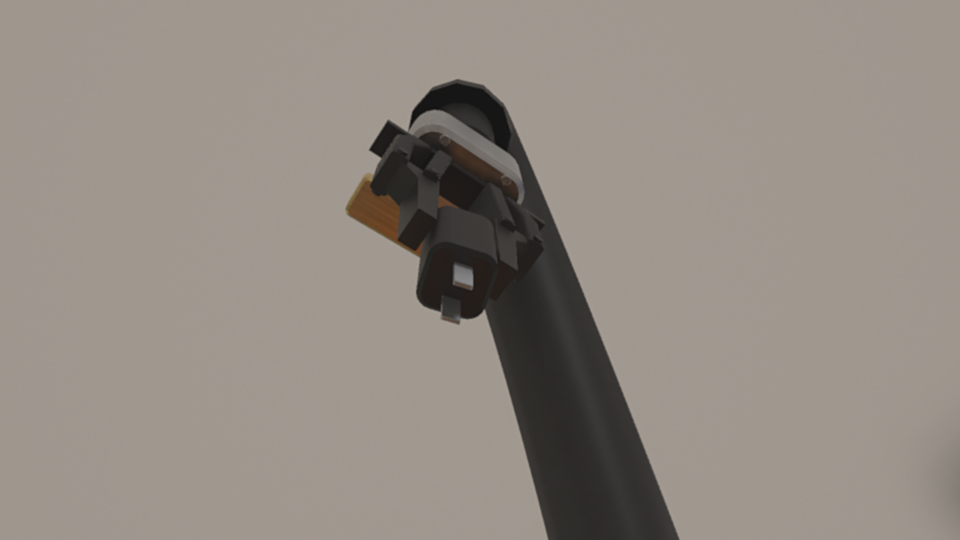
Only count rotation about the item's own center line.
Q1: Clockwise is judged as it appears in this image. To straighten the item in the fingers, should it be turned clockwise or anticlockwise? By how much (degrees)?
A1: Clockwise, 15 degrees
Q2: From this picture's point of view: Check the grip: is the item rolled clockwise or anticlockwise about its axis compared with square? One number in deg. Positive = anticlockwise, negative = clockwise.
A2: +15
